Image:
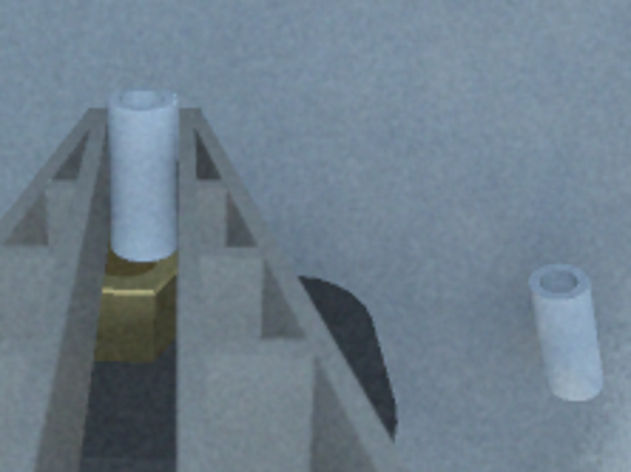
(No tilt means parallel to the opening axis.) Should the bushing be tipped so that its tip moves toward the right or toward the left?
Its tip should move toward the left.
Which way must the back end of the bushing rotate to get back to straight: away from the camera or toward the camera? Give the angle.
Toward the camera, 4°
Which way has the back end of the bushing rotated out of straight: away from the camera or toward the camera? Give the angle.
Away from the camera, 4°
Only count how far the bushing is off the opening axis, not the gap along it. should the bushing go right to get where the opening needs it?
no
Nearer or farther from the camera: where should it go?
farther
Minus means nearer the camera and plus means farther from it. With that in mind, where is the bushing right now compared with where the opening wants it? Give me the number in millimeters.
-8.5 mm
